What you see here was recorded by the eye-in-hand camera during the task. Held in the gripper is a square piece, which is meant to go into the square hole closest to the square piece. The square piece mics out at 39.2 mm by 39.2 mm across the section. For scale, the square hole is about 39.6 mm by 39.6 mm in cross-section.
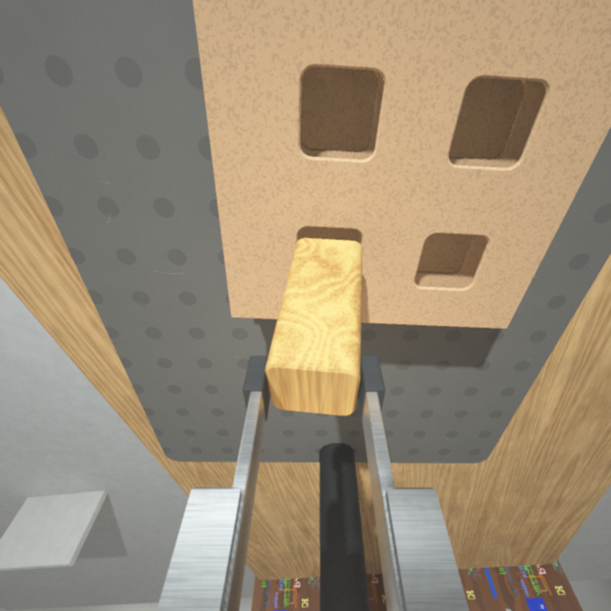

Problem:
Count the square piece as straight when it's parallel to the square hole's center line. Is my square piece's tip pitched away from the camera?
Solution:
No.

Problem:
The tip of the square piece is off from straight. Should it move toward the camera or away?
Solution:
away

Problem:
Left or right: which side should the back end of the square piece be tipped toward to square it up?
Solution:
Right

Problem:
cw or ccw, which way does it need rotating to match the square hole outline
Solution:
cw
